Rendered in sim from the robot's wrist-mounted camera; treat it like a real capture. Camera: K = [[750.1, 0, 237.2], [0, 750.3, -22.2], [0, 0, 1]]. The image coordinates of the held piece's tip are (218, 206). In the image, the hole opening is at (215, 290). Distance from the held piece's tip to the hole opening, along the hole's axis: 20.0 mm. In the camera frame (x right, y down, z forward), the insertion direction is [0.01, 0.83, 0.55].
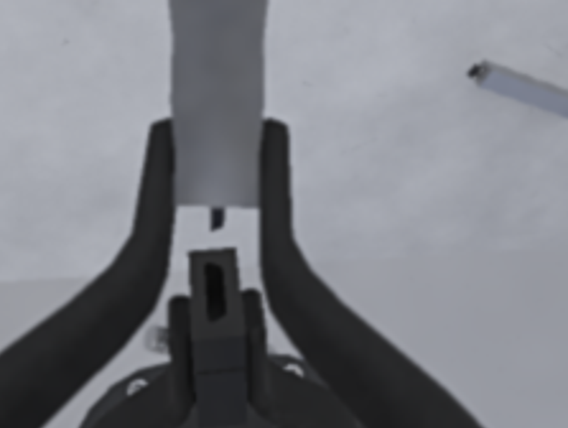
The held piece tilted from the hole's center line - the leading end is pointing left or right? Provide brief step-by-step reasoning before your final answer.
Leading end at (218, 206)
30 mm back along its center line: (220, 22)
If it were straight, that would be at (212, 24)
The difference has a component of 8.0 px right
At about 9.07 px/mm, that's 8.0 / 9.07 = 0.9 mm
Its rear end leans asin(0.9 / 30) = 2° that way, so its leading end points left
Answer: Left
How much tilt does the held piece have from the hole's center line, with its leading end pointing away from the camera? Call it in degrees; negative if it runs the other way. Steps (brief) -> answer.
If it were straight, the held piece would be seen about 40° from end-on
It's seen about 40° from end-on
Its rear end leans 40 - 40 = 0°
Answer: 0
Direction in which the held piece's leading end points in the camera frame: [-0.02, 0.84, 0.54]
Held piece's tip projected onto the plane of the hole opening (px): (222, 296)
